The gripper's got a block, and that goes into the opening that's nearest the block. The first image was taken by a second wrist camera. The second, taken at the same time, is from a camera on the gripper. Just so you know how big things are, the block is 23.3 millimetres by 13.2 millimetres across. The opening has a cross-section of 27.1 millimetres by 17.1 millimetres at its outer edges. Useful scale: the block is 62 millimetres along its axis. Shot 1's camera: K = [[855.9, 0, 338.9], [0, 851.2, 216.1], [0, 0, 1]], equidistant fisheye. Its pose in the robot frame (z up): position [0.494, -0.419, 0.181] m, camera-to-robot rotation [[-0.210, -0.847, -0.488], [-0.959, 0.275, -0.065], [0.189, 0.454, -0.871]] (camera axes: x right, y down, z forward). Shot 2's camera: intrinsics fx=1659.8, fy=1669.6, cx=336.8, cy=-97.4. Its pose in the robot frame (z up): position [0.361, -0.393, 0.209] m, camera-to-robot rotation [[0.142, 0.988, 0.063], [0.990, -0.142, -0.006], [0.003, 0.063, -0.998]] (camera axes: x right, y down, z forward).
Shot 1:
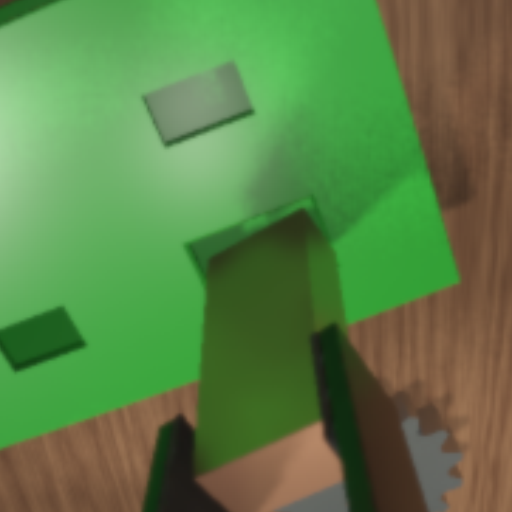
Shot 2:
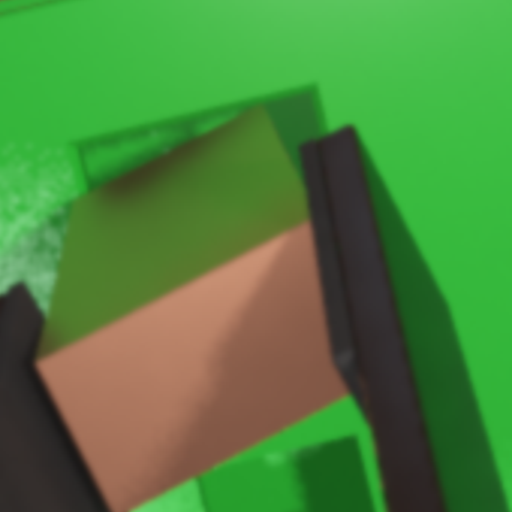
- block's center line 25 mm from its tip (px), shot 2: (201, 255)
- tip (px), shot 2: (194, 203)
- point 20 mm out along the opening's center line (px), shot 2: (196, 241)
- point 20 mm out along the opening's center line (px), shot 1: (275, 307)

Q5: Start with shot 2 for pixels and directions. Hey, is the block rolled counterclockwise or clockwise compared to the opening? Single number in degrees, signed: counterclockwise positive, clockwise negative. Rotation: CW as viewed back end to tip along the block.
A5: 13

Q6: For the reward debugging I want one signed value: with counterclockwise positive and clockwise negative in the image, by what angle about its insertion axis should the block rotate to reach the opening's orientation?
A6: -13°
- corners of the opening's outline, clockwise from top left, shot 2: (75, 149), (310, 92), (346, 239), (112, 295)

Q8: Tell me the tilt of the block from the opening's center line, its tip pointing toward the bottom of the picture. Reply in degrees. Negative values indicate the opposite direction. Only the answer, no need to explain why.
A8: 3

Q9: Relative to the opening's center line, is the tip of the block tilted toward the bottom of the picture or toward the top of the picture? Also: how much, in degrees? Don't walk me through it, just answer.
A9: down, 3°
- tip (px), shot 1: (271, 255)
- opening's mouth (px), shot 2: (211, 194)
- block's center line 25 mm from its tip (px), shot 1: (274, 328)
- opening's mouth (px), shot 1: (263, 255)
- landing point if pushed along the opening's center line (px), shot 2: (195, 200)
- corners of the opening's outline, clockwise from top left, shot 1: (188, 245), (310, 199), (335, 264), (218, 308)

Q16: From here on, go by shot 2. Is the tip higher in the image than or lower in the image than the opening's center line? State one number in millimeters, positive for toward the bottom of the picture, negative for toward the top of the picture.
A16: 0.7

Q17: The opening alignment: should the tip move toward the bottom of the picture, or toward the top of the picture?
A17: up
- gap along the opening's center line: 1.5 mm
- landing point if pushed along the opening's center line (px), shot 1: (271, 251)

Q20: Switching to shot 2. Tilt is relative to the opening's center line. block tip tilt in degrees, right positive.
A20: -6
